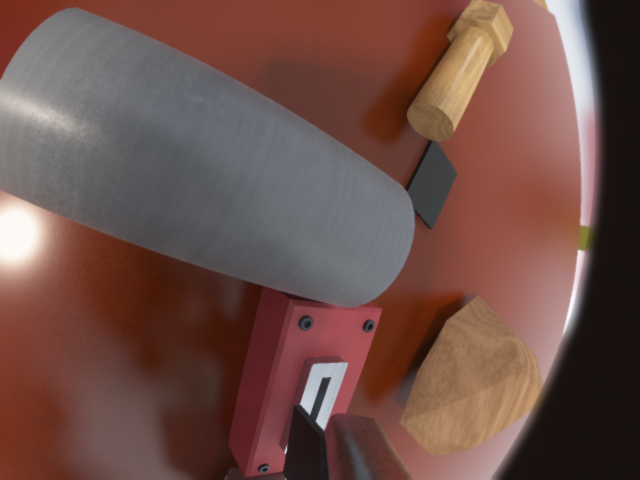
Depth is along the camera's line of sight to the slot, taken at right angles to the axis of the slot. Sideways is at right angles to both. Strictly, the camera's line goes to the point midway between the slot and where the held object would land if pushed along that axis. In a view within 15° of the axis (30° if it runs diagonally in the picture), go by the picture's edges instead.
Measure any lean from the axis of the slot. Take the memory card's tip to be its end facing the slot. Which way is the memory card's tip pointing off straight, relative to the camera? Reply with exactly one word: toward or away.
away

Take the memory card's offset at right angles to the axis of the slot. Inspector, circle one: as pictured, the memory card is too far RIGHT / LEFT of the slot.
Left

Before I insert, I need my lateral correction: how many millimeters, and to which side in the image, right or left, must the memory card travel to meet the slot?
11.1 mm, right
